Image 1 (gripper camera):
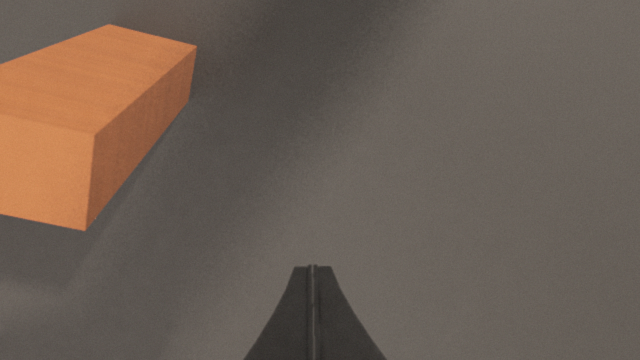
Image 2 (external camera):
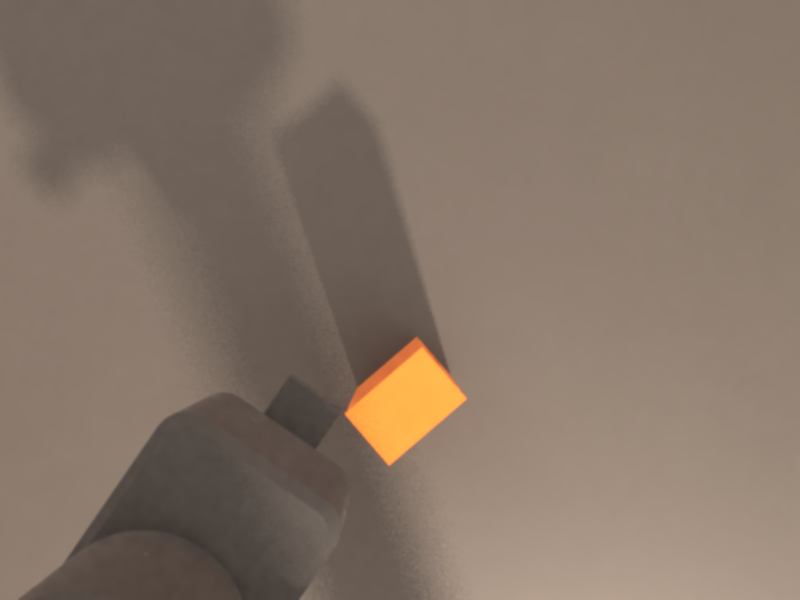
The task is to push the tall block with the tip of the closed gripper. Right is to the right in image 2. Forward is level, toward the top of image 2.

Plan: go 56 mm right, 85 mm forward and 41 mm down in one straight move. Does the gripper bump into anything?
No.
